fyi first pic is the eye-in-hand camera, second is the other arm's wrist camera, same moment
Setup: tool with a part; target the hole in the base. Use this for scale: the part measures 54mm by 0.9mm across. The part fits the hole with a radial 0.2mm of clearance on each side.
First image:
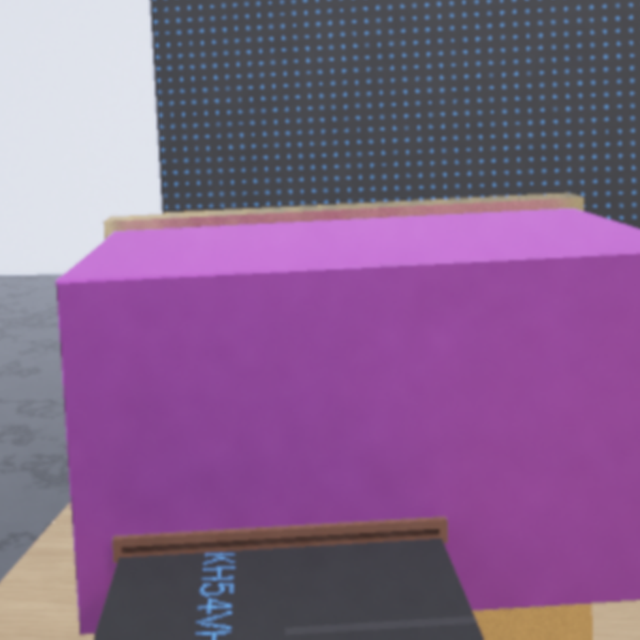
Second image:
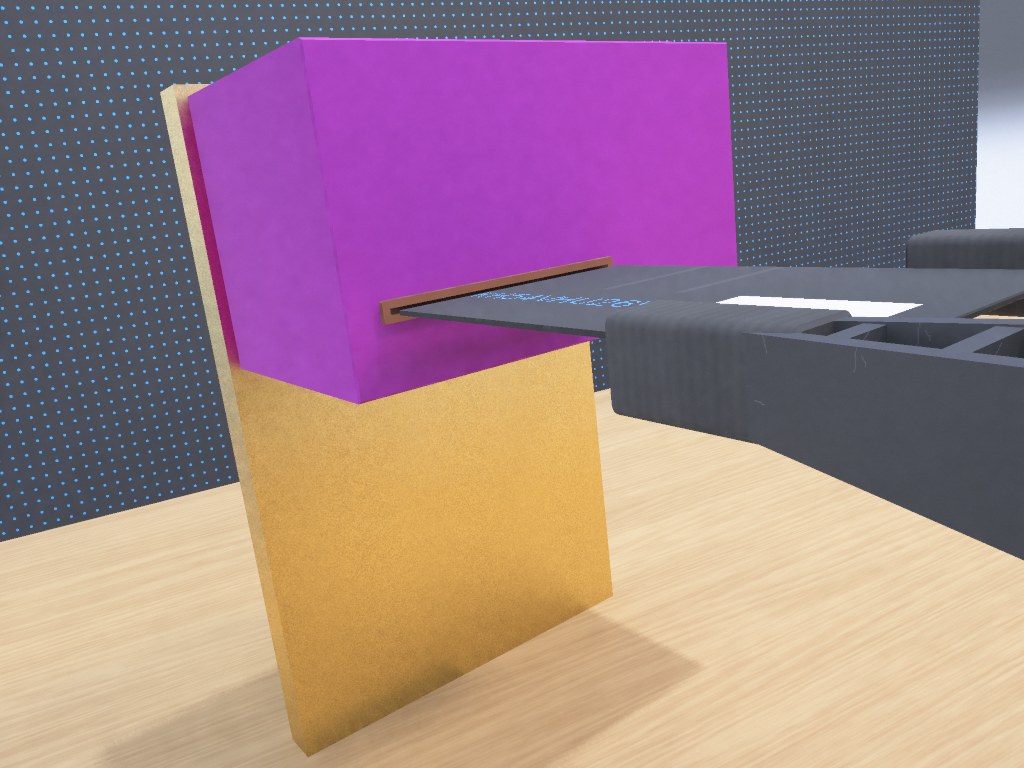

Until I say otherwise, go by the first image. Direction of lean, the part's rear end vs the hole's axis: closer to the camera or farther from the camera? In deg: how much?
0°

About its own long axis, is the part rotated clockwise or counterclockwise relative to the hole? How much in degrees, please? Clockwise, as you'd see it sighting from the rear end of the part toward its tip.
0°

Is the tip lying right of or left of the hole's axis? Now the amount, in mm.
0.1 mm left
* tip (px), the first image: [281, 549]
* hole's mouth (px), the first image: [281, 541]
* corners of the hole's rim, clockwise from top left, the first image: [127, 546], [432, 528], [433, 535], [127, 553]
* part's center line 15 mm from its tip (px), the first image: [283, 598]
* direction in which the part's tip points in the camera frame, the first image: [-0.03, -0.08, 1.00]
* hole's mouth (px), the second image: [509, 287]
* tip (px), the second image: [518, 287]
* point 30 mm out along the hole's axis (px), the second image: [616, 292]
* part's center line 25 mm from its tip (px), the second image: [608, 292]
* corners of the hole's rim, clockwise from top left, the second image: [395, 307], [604, 264], [604, 270], [396, 314]
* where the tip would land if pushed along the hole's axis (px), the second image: [509, 287]
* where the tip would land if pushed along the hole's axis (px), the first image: [280, 541]
